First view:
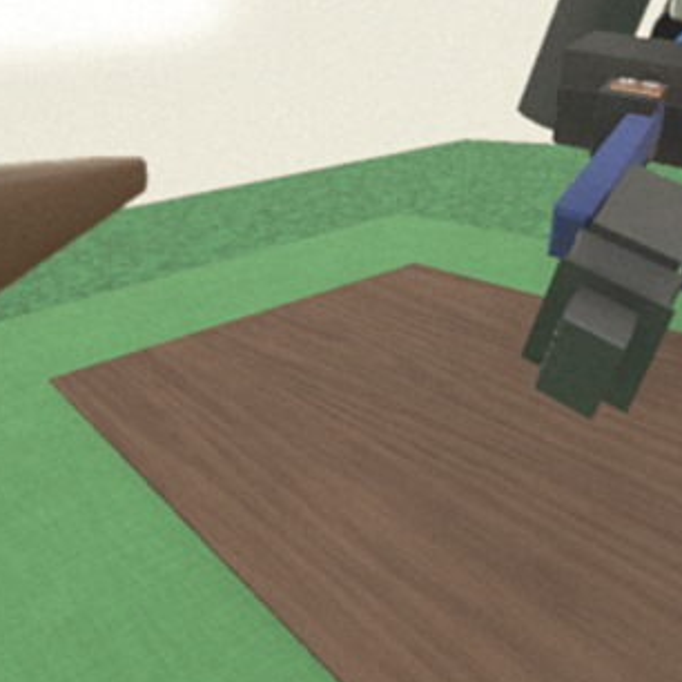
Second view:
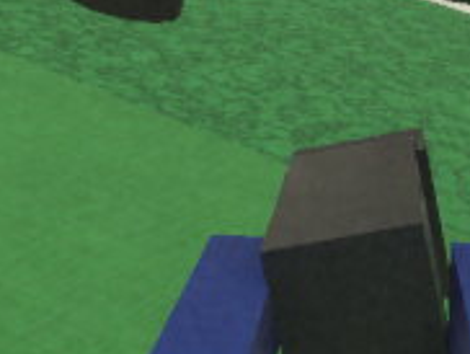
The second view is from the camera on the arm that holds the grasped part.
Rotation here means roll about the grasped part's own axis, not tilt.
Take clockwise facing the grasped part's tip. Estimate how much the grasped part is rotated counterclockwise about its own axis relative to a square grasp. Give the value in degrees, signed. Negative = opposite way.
-13
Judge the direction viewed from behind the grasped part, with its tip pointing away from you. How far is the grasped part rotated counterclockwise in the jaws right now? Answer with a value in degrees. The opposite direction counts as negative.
13
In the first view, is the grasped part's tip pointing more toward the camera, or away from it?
toward
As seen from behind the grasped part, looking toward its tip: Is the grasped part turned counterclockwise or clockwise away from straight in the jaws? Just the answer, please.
counterclockwise
